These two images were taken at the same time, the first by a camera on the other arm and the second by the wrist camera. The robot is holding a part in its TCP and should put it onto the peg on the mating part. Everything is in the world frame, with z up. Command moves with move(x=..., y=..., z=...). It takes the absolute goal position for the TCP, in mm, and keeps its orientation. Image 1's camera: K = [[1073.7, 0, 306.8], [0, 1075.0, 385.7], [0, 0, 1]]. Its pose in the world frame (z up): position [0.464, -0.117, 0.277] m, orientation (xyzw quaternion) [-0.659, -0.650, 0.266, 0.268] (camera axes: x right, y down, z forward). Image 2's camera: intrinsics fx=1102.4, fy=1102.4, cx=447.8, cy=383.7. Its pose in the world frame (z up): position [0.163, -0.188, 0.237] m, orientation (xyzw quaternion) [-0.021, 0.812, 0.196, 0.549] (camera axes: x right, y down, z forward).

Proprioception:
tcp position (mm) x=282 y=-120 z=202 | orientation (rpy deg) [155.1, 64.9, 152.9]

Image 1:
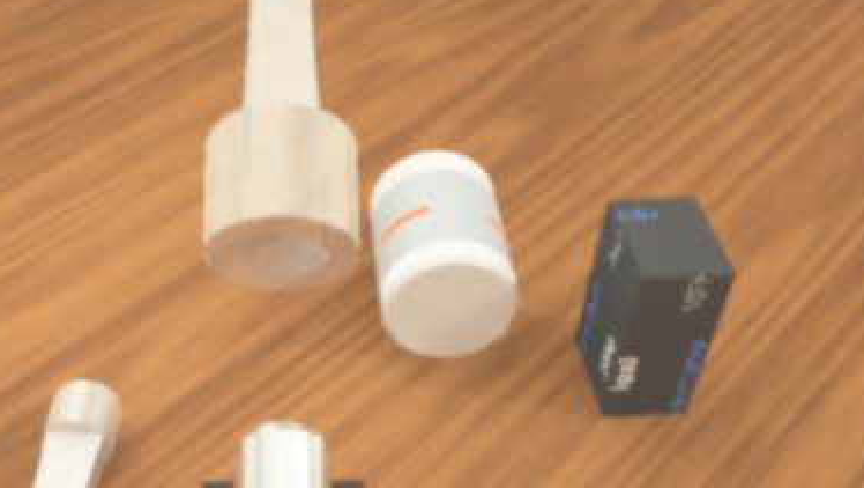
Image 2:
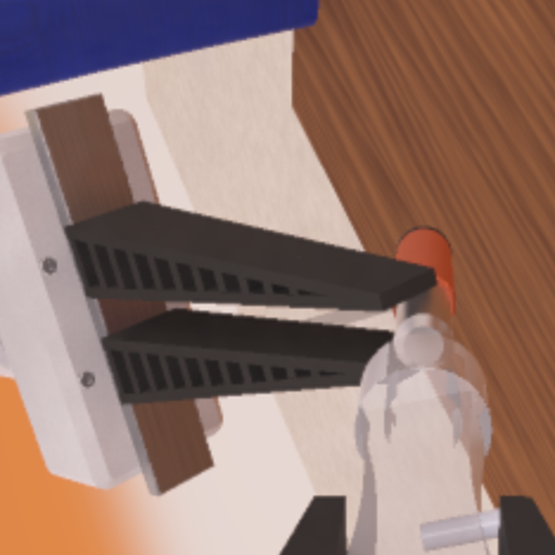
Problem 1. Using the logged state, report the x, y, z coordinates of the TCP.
x=282 y=-120 z=202

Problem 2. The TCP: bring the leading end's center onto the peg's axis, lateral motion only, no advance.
move(x=282, y=-120, z=202)

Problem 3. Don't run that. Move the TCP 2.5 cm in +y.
move(x=282, y=-95, z=202)
